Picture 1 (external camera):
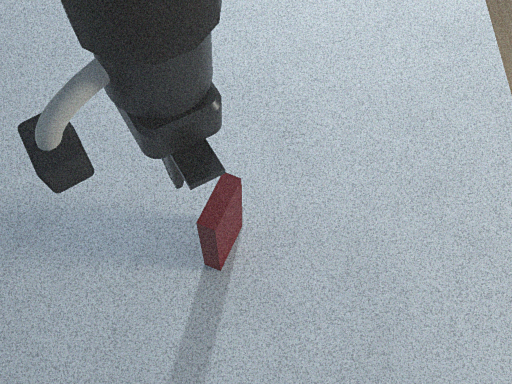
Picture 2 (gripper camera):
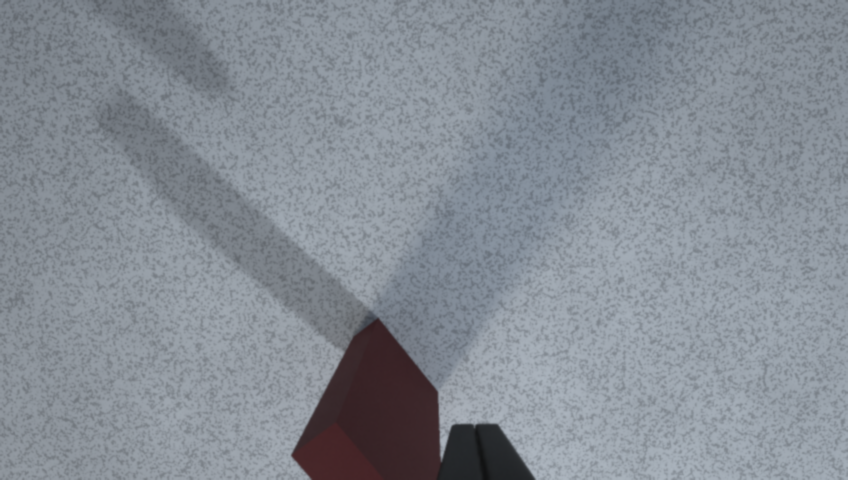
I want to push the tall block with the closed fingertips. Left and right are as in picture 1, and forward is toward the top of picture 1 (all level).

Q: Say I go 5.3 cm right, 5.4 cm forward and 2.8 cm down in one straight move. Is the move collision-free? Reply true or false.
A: true
